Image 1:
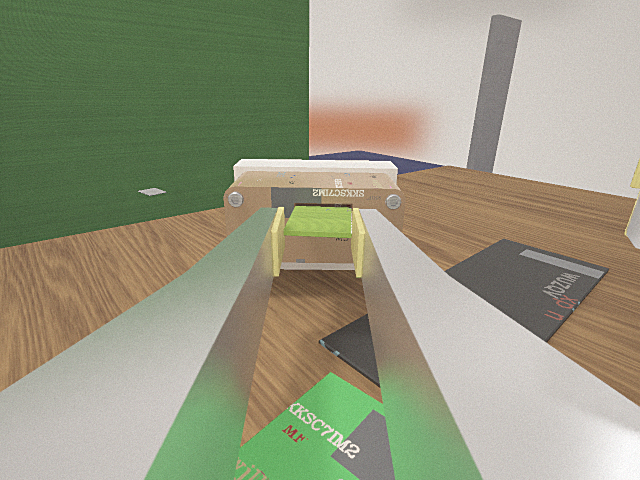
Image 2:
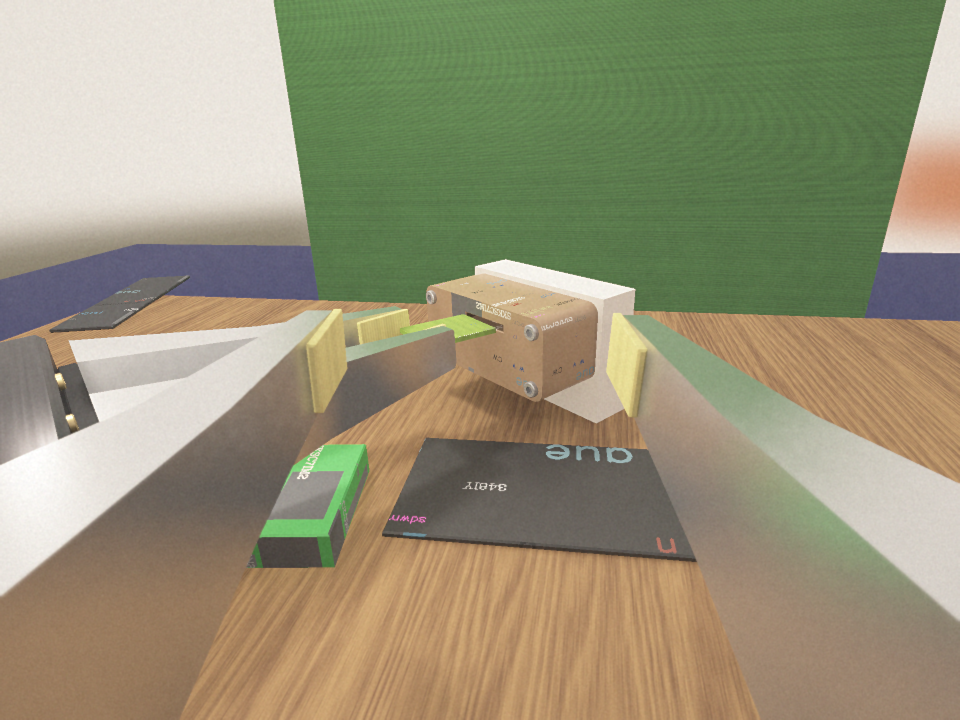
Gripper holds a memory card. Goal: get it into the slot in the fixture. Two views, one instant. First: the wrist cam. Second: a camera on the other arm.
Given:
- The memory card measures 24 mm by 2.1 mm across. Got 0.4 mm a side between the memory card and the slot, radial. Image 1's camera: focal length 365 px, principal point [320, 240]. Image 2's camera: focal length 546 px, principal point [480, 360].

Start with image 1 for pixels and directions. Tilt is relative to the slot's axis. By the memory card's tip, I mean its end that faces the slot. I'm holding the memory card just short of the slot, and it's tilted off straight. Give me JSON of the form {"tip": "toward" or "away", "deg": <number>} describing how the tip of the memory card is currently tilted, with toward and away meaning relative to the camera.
{"tip": "away", "deg": 2}
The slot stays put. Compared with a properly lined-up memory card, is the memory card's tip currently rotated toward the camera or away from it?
The tip is rotated 2° away from the camera.
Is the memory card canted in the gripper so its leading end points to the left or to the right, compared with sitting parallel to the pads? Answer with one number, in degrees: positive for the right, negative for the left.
4
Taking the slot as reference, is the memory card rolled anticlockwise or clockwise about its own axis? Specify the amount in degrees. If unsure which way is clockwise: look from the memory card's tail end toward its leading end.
0 deg
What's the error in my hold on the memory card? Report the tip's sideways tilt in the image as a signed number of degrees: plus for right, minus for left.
4°
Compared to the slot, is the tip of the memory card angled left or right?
Right.
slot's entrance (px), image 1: [323, 207]
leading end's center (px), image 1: [323, 209]
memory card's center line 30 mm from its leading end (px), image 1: [317, 232]
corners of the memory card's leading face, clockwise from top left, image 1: [295, 205], [351, 207], [351, 212], [295, 210]
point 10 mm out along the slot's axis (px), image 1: [323, 214]
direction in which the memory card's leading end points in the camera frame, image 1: [0.08, -0.35, 0.93]
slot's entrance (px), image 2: [483, 321]
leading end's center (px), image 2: [479, 323]
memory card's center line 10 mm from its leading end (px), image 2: [459, 327]
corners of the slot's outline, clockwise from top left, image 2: [465, 312], [502, 325], [502, 332], [466, 318]
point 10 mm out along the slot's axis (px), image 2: [465, 327]
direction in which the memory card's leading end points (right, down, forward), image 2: [0.82, -0.23, 0.53]
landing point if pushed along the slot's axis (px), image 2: [483, 321]
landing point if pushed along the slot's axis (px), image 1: [323, 207]
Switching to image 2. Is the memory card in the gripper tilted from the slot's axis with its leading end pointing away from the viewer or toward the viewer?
toward
